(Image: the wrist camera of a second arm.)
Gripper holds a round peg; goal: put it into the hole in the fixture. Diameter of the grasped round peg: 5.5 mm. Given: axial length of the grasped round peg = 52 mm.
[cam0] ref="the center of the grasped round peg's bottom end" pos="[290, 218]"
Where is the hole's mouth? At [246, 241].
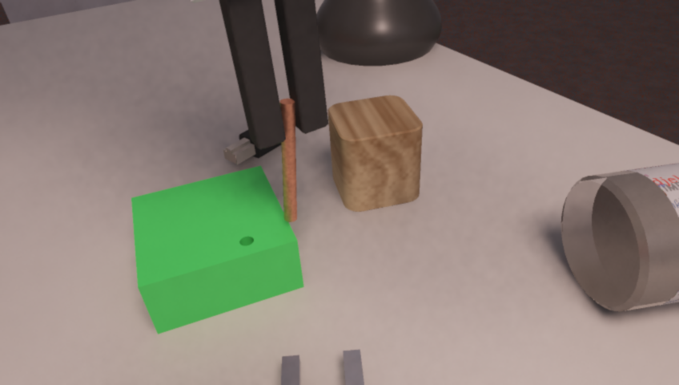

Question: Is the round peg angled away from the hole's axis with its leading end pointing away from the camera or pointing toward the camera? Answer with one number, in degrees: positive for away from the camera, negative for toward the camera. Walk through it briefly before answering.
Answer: If it were straight, the round peg would be seen about 52° from end-on
It's seen about 54° from end-on
Its top leans 54 - 52 = 2° away from the camera, so its leading end points toward the camera
Answer: -2
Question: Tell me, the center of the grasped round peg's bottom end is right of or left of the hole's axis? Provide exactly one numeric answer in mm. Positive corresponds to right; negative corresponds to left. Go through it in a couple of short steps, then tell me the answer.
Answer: Leading end at [290, 218], hole at [246, 241]
Gap along the axis ≈ 2.4 mm
Pushed straight in, it lands at [291, 222]
Its miss has a component of 47.2 px right
Scale that way ≈ 2.43 px/mm
Offset = 47.2 / 2.43 = 19.4 mm
Answer: 19.4
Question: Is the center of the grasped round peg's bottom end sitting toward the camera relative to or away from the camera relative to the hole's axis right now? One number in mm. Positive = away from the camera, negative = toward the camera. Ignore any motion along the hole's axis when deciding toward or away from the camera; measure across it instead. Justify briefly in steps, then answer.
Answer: Leading end at [290, 218], hole at [246, 241]
Gap along the axis ≈ 2.4 mm
Pushed straight in, it lands at [291, 222]
Its miss has a component of 9.7 px away from the camera
Scale that way ≈ 1.53 px/mm
Offset = 9.7 / 1.53 = 6.3 mm
Answer: 6.3
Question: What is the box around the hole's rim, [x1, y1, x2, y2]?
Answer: [239, 236, 253, 245]
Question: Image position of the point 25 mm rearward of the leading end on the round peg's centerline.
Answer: [289, 166]
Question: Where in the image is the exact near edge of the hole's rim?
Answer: [247, 245]
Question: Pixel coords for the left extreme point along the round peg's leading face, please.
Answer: [284, 218]
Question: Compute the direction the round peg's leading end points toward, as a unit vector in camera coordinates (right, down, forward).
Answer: [-0.03, 0.84, 0.55]
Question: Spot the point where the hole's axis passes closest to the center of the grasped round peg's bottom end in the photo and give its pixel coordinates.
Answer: [245, 236]
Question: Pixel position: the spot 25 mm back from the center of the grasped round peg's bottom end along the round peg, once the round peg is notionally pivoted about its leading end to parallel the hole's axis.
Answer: [283, 168]
